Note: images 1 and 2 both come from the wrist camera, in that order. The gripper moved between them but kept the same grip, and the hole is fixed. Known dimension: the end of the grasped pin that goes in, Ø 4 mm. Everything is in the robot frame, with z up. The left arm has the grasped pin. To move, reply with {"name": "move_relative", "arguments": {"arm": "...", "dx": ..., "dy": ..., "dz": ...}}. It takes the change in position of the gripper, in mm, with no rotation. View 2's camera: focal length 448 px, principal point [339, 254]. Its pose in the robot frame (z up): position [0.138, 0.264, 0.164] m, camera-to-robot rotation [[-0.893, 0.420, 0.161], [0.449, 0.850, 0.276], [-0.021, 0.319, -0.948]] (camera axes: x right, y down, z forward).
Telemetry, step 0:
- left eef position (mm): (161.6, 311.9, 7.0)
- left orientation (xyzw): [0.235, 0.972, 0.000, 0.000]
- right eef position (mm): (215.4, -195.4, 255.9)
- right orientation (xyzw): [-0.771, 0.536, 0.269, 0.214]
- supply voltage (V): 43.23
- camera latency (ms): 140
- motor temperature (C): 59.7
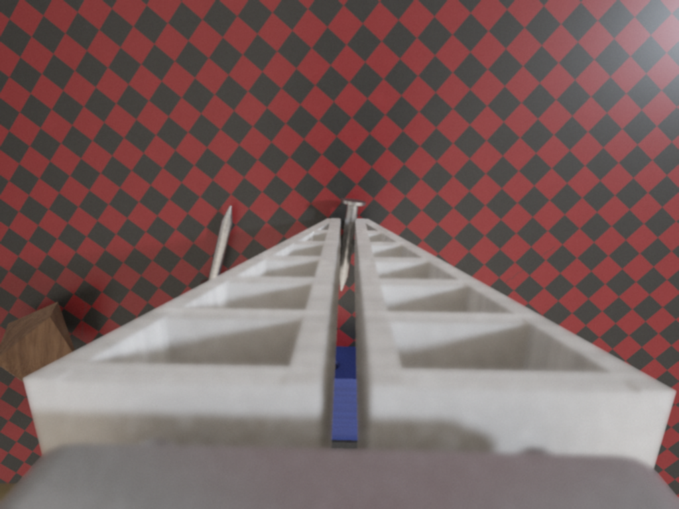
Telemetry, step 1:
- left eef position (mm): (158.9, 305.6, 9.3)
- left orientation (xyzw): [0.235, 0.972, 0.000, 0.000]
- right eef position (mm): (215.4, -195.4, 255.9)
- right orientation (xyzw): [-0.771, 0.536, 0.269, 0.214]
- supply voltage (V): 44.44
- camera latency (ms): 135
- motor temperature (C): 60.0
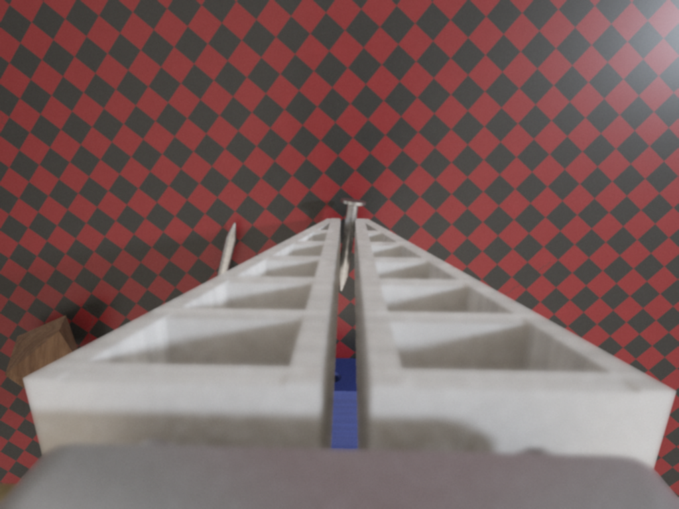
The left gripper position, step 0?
(161.6, 311.9, 7.0)
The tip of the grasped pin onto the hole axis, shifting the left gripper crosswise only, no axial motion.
{"name": "move_relative", "arguments": {"arm": "left", "dx": 2.8, "dy": -1.5, "dz": 0.6}}
